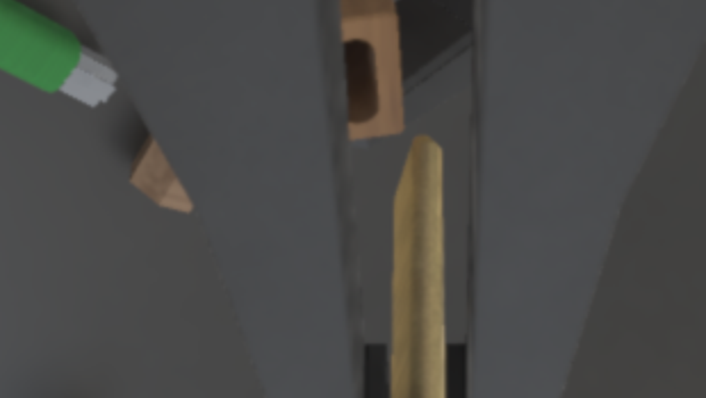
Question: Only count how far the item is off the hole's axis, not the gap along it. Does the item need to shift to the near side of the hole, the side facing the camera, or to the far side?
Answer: near

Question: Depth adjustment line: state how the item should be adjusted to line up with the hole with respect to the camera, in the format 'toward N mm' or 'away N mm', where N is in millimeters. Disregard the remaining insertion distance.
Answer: toward 8.2 mm

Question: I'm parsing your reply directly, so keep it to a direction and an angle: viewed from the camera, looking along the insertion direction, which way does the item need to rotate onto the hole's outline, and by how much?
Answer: counterclockwise 15.5°

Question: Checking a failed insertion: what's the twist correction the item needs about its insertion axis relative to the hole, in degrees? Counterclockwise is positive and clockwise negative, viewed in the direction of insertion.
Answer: 15.5°

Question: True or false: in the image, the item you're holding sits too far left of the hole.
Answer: False

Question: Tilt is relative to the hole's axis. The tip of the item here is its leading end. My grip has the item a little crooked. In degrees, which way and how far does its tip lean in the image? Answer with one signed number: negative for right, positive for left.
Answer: -9.2°

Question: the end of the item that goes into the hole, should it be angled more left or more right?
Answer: left

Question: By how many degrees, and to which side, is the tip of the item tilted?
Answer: 9.2° to the right
